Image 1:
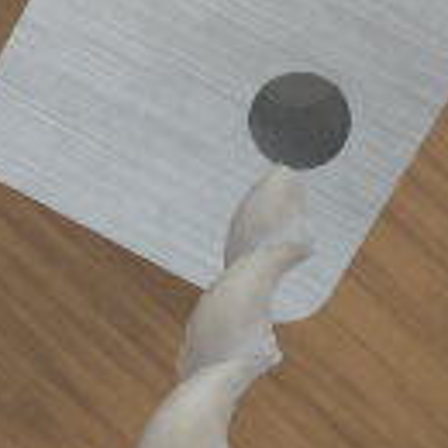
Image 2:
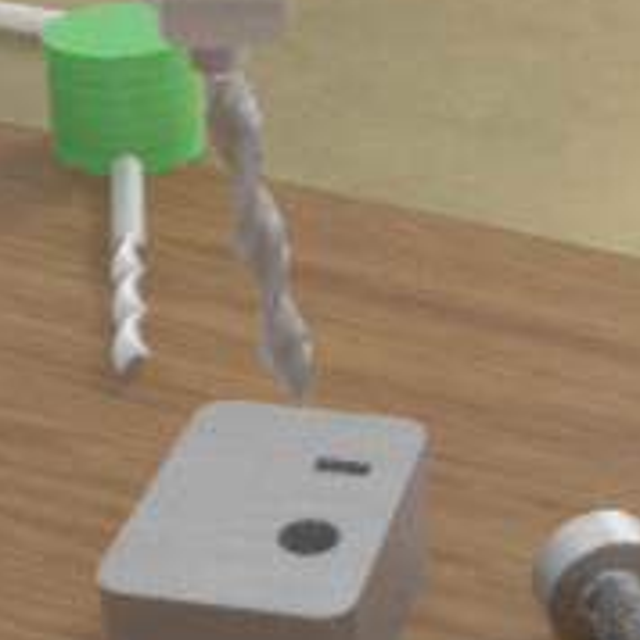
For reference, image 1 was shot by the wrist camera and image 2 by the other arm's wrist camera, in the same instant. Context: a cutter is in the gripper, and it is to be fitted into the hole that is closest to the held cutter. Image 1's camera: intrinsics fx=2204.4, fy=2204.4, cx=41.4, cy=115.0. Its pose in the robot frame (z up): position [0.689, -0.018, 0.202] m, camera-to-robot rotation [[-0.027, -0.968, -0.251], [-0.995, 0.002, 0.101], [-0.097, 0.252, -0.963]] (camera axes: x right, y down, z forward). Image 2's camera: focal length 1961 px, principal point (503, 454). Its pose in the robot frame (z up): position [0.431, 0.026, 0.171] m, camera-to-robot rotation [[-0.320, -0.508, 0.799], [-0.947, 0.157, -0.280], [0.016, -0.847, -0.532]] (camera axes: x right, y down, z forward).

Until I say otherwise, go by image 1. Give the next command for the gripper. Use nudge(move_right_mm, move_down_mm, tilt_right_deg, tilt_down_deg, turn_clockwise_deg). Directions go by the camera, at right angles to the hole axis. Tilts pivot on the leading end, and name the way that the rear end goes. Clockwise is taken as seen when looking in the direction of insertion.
nudge(1.3, -0.1, 9, -8, 0)
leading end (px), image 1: (286, 203)
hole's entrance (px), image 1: (299, 121)
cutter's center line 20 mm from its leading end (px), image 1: (238, 329)
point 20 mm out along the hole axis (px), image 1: (303, 189)
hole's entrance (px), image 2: (308, 537)
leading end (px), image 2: (291, 385)
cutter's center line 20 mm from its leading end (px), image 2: (263, 259)
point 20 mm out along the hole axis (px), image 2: (303, 408)
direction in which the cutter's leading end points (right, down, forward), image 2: [0.10, 0.73, 0.67]
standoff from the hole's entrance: 24 mm
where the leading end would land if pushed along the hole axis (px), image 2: (299, 538)
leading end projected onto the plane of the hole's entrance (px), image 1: (283, 121)
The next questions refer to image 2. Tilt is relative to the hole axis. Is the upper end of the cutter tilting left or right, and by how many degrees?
Left, 7.6 degrees
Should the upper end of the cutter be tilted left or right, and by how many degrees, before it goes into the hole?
Right, 7.6 degrees
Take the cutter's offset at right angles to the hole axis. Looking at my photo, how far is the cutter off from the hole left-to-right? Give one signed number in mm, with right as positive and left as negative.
-1 mm
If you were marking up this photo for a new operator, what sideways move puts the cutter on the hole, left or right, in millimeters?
Right, 1 mm
